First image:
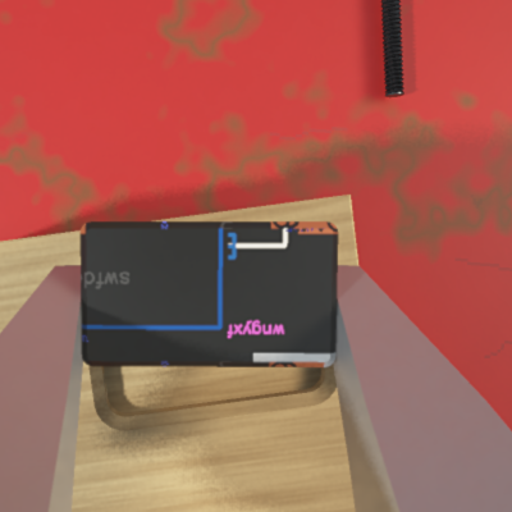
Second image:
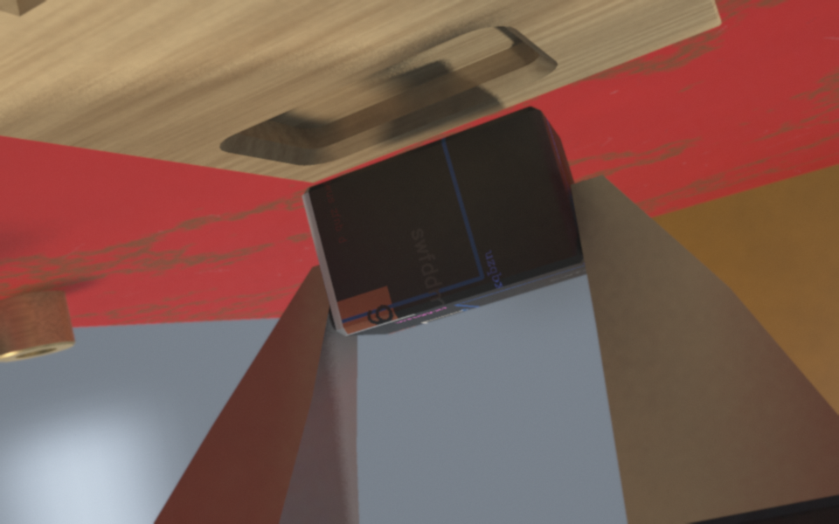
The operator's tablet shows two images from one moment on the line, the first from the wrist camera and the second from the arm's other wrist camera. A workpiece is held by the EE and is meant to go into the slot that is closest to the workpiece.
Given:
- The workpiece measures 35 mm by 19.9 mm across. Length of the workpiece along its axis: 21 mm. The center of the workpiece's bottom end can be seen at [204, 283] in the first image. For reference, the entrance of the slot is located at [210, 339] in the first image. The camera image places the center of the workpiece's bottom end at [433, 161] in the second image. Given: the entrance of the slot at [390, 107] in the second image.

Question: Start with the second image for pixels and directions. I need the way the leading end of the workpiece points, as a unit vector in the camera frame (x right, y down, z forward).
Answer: [-0.26, -0.95, 0.16]
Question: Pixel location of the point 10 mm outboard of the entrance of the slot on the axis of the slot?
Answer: [409, 178]
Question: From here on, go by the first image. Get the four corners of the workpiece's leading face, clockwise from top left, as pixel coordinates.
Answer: [101, 226], [308, 227], [306, 338], [102, 338]
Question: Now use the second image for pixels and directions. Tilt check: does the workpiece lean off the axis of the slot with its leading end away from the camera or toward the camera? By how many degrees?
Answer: Away, 3°
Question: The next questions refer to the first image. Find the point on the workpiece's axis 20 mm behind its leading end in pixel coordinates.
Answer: [208, 294]
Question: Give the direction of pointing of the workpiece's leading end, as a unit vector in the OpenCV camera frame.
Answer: [0.02, -0.11, 0.99]
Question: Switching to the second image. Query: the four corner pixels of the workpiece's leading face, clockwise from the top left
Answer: [305, 188], [531, 105], [553, 135], [355, 206]
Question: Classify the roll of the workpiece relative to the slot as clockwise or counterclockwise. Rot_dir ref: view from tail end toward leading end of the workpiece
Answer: Clockwise
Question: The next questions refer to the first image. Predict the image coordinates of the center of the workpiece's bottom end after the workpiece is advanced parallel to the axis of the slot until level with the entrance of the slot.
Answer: [202, 281]
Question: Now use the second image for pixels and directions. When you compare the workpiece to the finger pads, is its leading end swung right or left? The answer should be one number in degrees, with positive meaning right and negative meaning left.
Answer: -1
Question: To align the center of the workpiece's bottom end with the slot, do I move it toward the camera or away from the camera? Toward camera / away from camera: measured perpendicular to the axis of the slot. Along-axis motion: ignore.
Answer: Toward
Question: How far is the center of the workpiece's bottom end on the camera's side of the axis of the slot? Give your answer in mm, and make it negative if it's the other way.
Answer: -9
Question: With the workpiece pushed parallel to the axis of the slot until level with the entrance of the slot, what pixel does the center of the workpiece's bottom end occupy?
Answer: [422, 118]
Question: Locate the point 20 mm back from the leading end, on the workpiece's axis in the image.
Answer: [471, 294]
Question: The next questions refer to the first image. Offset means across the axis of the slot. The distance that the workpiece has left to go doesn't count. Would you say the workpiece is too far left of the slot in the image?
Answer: Yes
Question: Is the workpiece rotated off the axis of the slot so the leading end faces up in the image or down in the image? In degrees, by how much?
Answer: Up, 2°
